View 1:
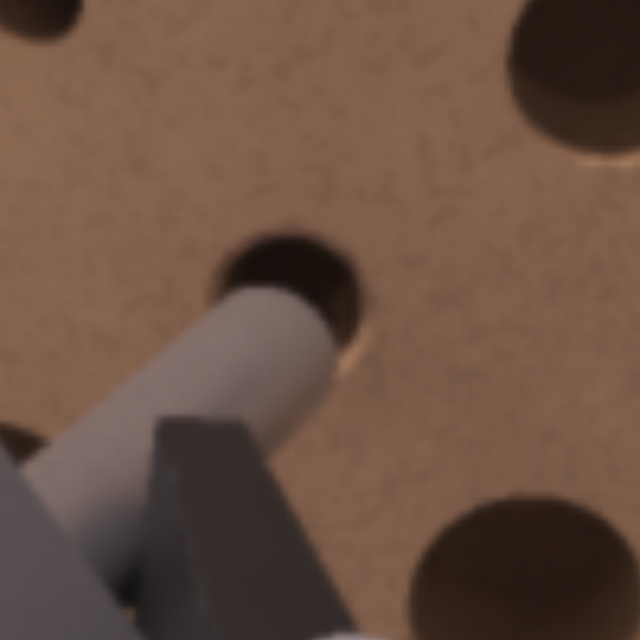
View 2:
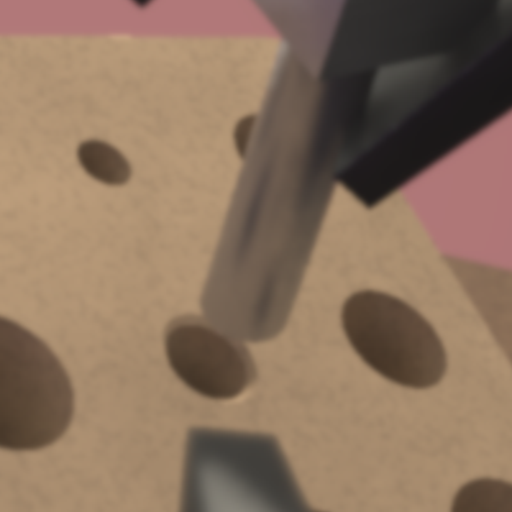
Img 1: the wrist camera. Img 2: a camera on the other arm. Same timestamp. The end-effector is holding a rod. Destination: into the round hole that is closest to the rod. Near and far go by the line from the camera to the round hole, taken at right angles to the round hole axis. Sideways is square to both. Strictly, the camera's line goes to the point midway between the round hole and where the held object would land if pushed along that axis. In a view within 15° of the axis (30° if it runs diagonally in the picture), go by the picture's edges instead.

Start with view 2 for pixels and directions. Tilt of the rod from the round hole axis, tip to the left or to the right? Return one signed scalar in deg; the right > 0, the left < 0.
14
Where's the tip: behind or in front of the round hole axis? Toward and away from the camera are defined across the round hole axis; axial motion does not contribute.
in front
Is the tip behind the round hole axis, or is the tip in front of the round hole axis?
in front
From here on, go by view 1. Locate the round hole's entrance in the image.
(289,310)
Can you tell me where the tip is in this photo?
(268,357)
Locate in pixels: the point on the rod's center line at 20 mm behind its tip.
(164,455)
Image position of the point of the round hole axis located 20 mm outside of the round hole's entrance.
(267,390)
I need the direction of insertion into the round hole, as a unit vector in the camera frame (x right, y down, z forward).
[0.26, -0.18, 0.95]
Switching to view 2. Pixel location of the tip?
(244,308)
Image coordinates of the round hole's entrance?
(209,357)
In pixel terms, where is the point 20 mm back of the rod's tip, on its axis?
(283,192)
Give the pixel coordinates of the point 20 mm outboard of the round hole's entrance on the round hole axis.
(288,259)
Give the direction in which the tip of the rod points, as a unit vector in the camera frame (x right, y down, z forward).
[-0.15, 0.74, 0.66]
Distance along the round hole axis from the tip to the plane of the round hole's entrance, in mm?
10 mm
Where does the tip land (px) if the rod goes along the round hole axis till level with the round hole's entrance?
(203,358)
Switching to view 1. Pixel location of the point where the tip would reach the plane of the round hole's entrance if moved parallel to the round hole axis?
(279,317)
